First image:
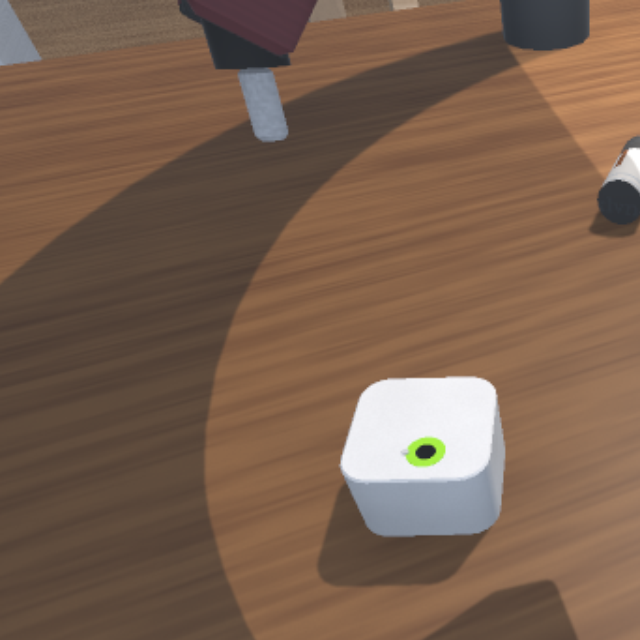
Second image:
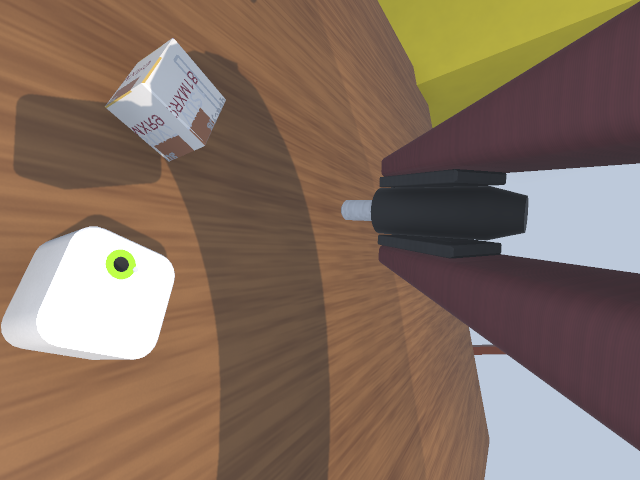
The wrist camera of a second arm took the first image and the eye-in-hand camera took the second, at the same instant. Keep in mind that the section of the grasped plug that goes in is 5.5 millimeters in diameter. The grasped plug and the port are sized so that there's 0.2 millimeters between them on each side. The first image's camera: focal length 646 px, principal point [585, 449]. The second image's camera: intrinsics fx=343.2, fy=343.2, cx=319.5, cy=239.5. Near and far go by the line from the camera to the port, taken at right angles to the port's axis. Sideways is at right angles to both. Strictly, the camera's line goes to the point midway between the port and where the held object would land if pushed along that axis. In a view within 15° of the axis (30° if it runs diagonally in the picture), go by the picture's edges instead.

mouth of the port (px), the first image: [425, 451]
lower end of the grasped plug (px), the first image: [273, 139]
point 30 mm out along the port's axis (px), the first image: [401, 373]
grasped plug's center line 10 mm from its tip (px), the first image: [255, 74]
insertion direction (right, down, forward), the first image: [0.01, 0.66, 0.75]
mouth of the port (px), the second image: [121, 264]
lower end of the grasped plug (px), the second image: [344, 209]
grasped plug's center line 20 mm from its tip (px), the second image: [415, 211]
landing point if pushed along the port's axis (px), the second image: [144, 258]
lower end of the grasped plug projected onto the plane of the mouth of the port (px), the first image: [394, 467]

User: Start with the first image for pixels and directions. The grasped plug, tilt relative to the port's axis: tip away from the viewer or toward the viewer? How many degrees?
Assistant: 14° toward

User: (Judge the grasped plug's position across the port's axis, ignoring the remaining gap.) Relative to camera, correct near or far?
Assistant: Far

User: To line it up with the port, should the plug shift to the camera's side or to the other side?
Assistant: the other side

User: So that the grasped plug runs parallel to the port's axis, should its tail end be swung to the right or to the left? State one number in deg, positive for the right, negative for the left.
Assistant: -5

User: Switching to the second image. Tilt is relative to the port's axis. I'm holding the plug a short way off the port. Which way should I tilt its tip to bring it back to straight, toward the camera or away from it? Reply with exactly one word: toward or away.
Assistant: toward

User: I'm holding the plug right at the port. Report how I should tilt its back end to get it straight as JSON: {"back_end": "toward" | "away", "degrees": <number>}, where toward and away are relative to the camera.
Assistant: {"back_end": "away", "degrees": 8}
